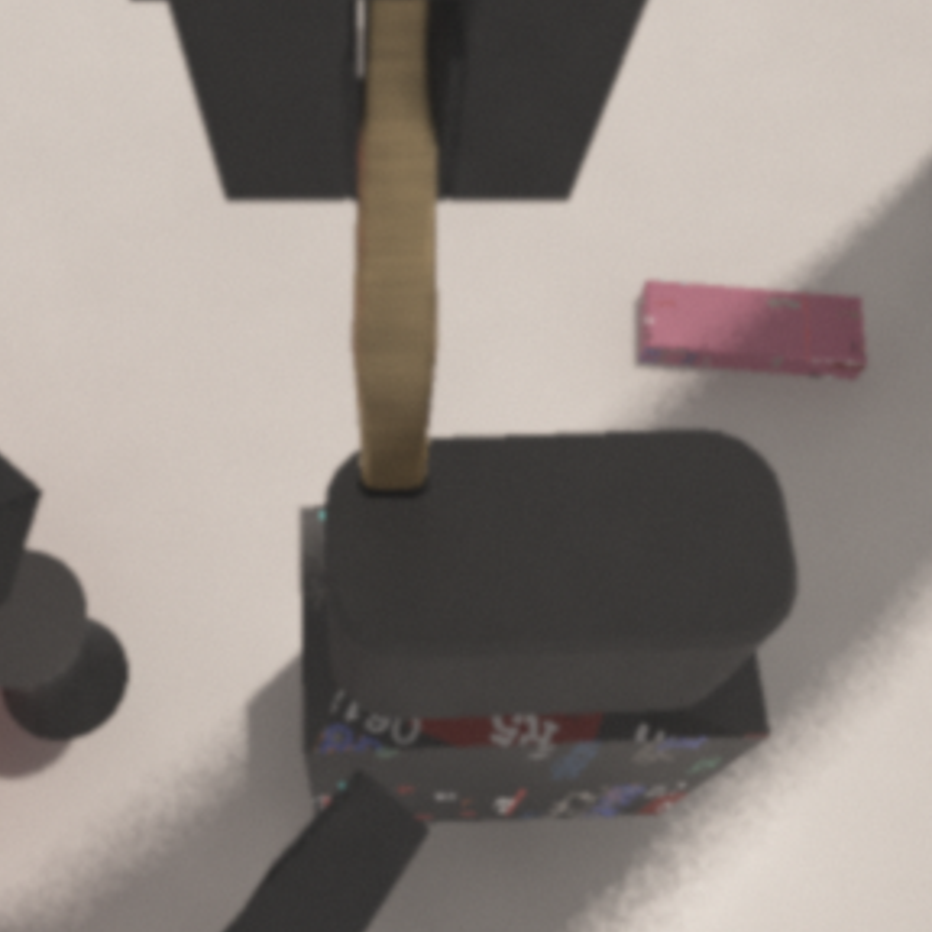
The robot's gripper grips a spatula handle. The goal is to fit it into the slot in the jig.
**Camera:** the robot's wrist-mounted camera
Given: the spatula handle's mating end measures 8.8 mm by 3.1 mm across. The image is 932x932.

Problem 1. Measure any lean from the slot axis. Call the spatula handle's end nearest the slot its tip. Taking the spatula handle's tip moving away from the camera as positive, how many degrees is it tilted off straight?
8.7°
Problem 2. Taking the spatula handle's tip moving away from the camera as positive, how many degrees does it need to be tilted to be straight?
-8.7°
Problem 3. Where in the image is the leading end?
(393, 482)
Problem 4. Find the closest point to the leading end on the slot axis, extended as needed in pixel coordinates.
(393, 482)
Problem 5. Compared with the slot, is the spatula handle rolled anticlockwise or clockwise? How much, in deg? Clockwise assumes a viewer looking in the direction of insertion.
2.0° clockwise
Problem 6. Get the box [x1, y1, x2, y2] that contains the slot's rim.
[358, 468, 428, 498]
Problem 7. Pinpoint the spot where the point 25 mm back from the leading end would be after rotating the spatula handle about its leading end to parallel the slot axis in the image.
(398, 410)
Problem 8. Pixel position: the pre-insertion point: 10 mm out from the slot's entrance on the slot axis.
(395, 456)
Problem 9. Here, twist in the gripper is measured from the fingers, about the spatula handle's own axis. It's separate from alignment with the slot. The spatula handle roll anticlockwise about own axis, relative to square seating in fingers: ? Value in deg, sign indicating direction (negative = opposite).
0.1
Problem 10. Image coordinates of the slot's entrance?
(393, 483)
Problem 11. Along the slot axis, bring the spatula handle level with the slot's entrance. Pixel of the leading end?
(393, 483)
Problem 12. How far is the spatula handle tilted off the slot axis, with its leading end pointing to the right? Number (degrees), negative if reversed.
0.8
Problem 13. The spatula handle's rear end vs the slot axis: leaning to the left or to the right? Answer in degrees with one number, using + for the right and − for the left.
-0.8
